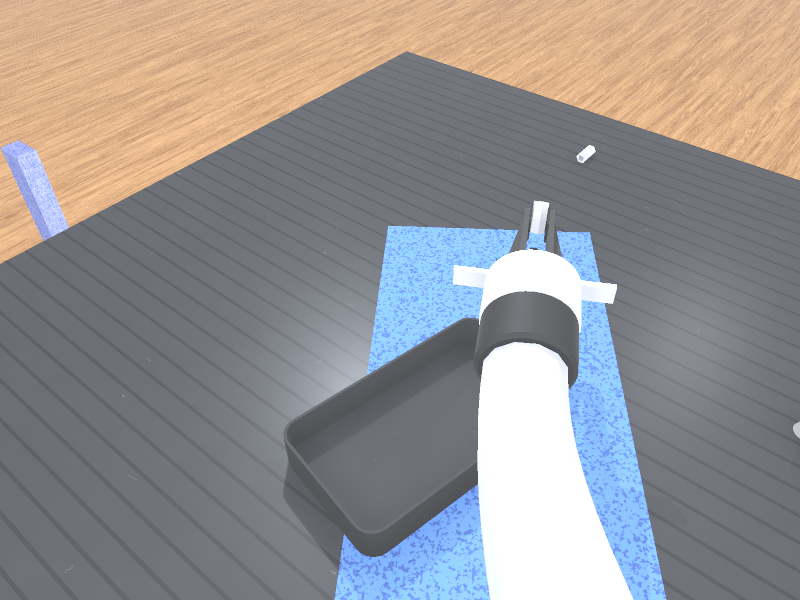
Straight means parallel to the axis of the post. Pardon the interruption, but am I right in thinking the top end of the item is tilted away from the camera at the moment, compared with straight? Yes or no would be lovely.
Yes

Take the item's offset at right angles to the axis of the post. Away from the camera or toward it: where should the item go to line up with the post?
Toward it

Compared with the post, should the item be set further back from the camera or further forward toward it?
Further forward
